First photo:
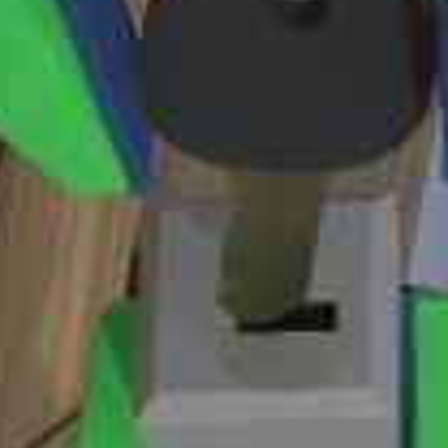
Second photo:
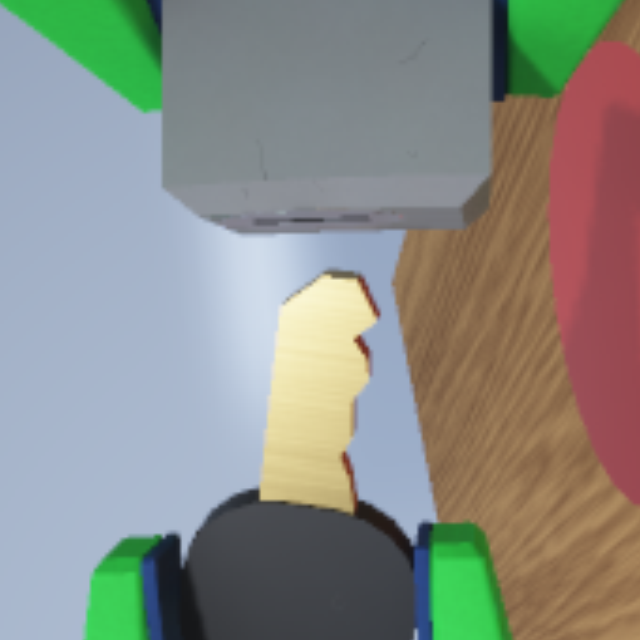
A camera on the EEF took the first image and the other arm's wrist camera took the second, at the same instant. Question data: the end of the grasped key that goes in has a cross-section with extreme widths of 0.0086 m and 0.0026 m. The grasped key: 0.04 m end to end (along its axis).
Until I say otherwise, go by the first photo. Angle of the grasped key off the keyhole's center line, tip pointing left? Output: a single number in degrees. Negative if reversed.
+15
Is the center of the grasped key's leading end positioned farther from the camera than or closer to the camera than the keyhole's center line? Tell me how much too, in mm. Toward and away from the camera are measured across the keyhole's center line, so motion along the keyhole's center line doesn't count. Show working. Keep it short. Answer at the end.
The first photo: tip at (252, 311), keyhole at (286, 317)
The second photo: tip at (342, 274), keyhole at (311, 219)
Let g be the gap along the axis, d the offset away from the first photo's camera, and s the offset to the right in the first photo
s ≈ -2.8 mm
In the first photo it looks 1.3 mm out along the axis: 0.37 g + 0.93 d + 0.02 s = 1.3
In the second photo it looks 4.4 mm out along the axis: 0.99 g + 0.09 d + 0.04 s = 4.4
Solving: g = 4.6 mm, d = -0.4 mm
Answer: 0.4 mm closer
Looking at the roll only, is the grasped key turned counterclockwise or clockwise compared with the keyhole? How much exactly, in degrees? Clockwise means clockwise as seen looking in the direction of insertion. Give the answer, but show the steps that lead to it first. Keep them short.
Across its tip, its midline runs from (237, 310) to (266, 312)
Matched to the keyhole, that would run from (237, 310) to (266, 312)
So it's rolled about 0°
Answer: 0°
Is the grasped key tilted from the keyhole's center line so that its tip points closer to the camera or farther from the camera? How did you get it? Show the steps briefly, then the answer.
Tip at (252, 311)
30 mm back along its center line: (288, 56)
If it were straight, that would be at (203, 156)
The difference has a component of 87.5 px farther from the camera
At about 11.89 px/mm, that's 87.5 / 11.89 = 7.4 mm
Its tail end leans asin(7.4 / 30) = 14° that way, so its tip points closer to the camera
Answer: Closer
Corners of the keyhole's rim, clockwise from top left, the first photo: (236, 303), (337, 300), (337, 331), (235, 334)
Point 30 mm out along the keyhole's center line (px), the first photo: (249, 169)
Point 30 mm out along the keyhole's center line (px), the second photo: (318, 592)
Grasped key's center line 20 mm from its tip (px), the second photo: (311, 503)
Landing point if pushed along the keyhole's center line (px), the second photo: (342, 217)
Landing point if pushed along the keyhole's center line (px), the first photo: (257, 329)
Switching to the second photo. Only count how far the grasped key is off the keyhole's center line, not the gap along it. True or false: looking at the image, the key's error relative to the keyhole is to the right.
True
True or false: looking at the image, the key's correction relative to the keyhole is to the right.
False
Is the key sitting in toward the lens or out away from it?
in
